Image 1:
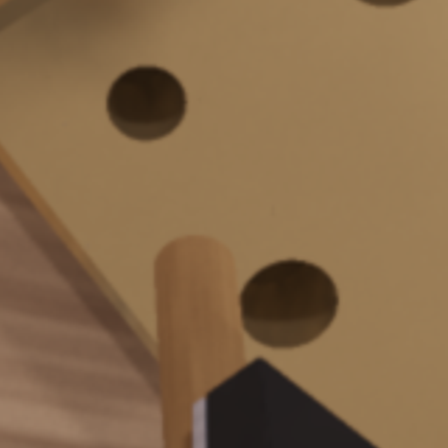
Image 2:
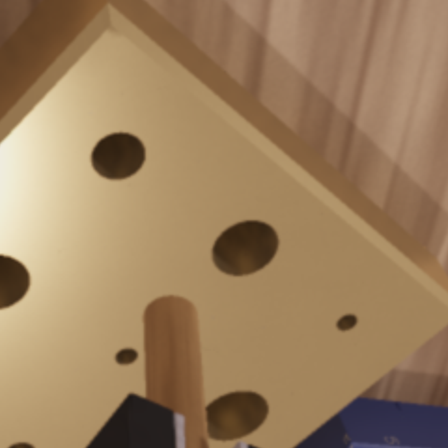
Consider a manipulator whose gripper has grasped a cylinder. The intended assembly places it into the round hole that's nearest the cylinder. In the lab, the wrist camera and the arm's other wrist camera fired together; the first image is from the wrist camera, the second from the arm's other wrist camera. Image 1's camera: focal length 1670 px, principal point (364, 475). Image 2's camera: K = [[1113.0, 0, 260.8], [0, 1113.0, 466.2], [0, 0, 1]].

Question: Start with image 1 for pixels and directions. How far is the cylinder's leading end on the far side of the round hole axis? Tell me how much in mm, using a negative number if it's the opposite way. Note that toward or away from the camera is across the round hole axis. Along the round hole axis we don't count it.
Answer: 0.4
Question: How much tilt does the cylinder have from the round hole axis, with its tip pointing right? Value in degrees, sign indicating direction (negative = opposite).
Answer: 6
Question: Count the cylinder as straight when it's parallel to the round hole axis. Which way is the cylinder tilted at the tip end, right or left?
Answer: Right
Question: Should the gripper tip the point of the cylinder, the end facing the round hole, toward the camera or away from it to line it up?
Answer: Away from it
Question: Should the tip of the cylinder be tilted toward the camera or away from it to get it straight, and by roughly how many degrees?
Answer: Away from the camera, 9°
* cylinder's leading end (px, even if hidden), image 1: (194, 262)
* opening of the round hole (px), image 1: (146, 103)
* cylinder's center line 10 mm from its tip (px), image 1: (200, 342)
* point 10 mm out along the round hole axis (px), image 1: (157, 147)
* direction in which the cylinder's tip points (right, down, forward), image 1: [-0.12, -0.72, 0.69]
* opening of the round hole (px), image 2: (118, 156)
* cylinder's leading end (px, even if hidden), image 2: (170, 312)
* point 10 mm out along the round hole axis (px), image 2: (133, 199)
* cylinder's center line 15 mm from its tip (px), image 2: (175, 399)
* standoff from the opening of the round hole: 32.0 mm
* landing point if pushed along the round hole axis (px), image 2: (117, 160)
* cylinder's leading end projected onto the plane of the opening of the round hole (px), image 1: (153, 106)
